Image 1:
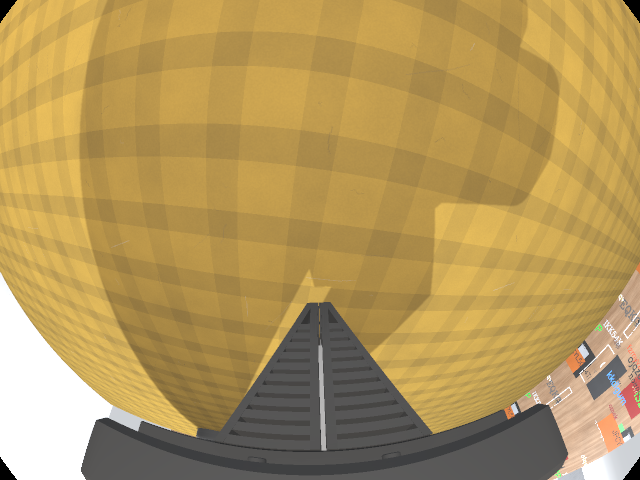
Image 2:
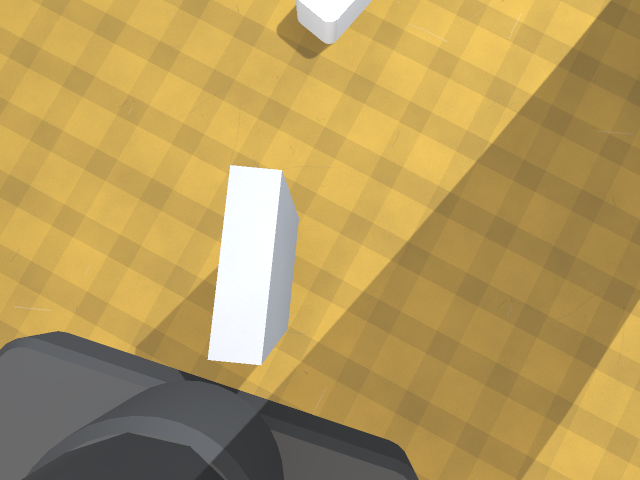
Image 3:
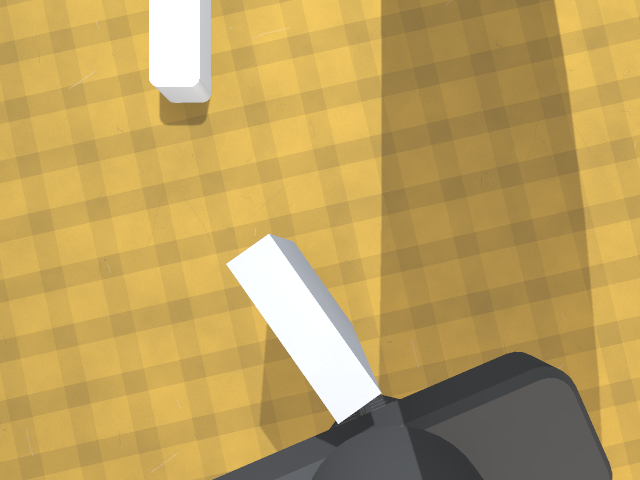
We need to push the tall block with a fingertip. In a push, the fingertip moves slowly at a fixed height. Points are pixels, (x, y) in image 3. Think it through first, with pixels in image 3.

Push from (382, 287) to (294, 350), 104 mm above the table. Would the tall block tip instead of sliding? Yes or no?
Center of mass: (308, 303)
The push is 104 mm up, and the edge of the base is 9 mm past the center of mass.
Tipping takes table friction over about 0.1, and most tables have more.
Answer: Yes
